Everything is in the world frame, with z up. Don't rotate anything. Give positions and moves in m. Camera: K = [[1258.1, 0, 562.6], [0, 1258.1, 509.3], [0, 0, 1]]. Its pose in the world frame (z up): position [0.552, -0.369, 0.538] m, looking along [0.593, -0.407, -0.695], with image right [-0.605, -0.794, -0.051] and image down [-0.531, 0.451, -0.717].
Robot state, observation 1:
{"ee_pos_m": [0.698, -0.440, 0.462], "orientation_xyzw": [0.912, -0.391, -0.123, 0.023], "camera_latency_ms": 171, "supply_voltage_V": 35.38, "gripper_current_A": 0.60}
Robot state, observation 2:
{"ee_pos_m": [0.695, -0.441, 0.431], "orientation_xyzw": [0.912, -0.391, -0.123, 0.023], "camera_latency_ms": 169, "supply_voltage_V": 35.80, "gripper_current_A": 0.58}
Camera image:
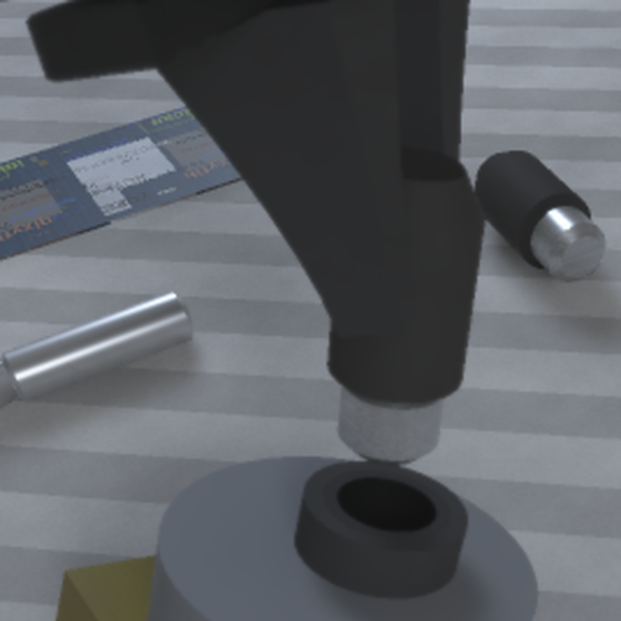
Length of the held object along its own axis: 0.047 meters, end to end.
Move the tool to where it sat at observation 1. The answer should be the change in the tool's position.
[0.003, 0.001, 0.031]
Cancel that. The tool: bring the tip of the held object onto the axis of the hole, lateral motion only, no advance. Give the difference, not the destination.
[-0.001, -0.002, -0.001]
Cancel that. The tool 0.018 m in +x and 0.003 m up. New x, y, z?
[0.713, -0.441, 0.434]
